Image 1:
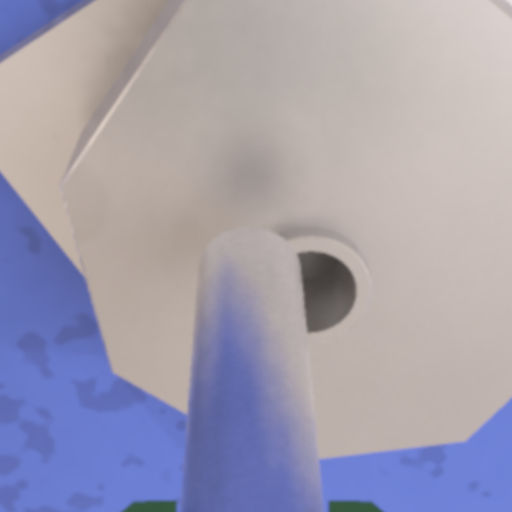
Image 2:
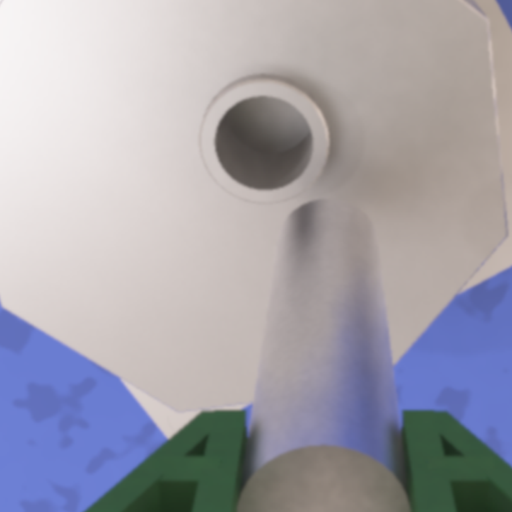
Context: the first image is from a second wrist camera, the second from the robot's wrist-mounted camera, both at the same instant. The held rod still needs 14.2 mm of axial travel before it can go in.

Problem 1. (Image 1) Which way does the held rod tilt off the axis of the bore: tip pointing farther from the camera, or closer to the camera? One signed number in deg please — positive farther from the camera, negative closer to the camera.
-2.4
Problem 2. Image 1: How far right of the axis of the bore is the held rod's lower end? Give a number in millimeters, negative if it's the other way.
-9.3
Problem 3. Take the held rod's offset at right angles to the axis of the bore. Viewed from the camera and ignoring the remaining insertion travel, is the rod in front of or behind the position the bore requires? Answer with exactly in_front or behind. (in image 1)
in_front
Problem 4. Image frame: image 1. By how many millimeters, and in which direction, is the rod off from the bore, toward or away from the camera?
12.2 mm toward the camera
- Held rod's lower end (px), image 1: (249, 272)
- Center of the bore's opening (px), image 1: (309, 293)
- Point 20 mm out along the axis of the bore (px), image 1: (316, 359)
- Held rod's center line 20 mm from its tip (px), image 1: (250, 350)
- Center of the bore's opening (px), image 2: (263, 144)
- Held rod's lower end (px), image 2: (327, 246)
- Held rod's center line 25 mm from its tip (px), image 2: (326, 318)
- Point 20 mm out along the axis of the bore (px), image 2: (255, 187)
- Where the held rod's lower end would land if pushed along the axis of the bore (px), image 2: (327, 212)
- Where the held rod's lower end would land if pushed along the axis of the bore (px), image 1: (249, 230)
